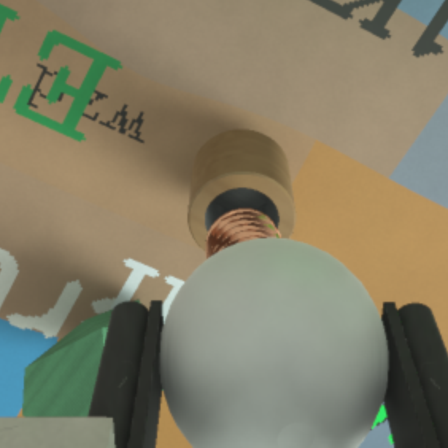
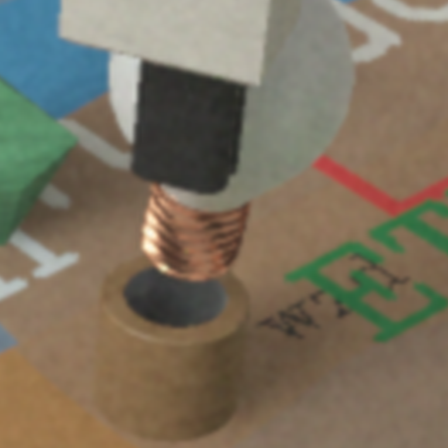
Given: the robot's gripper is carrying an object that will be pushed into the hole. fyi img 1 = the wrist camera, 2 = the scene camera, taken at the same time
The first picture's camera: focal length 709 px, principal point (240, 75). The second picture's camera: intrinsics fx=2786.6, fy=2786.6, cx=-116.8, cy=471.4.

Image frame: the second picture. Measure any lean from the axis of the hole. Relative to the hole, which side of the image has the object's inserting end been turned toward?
Left

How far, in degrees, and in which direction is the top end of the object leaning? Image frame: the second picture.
5.3° to the right

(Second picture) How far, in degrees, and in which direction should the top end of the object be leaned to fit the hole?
5.3° to the left

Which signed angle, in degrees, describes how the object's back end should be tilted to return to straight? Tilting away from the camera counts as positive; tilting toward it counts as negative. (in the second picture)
+8.5°

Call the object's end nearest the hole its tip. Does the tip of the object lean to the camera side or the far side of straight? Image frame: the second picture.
It leans to the far side, by 8.5°.

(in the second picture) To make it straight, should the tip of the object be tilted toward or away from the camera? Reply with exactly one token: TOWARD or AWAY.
TOWARD

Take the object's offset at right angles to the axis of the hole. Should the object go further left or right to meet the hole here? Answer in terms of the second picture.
left
